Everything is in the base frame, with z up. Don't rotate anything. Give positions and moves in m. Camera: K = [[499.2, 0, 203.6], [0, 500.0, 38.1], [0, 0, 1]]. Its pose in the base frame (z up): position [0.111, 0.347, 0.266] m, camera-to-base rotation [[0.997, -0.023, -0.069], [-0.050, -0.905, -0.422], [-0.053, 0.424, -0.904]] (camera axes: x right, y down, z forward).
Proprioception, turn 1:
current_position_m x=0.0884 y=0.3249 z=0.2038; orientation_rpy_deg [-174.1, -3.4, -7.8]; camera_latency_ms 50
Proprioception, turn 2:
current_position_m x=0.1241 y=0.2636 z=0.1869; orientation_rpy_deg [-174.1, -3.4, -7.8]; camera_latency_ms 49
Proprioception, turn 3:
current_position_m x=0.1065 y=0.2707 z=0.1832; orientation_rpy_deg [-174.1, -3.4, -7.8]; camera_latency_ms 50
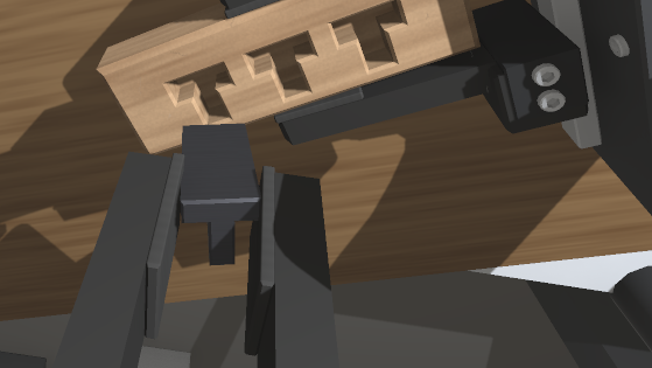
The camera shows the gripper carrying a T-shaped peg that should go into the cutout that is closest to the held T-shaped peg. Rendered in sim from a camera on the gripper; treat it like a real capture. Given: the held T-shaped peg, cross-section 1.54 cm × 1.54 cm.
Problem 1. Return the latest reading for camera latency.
50 ms
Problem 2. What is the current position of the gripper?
x=0.1065 y=0.2707 z=0.1832
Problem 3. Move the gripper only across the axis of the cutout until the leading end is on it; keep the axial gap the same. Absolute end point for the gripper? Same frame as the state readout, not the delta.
x=0.1036 y=0.2734 z=0.1832
